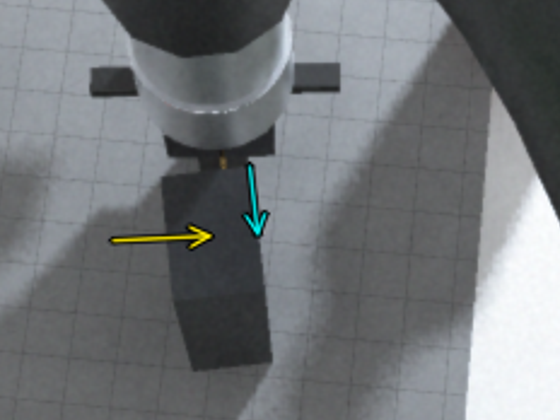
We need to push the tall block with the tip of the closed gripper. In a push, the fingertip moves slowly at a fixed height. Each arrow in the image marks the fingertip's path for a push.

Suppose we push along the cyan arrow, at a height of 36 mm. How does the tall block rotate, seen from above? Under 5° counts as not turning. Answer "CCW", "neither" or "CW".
CW
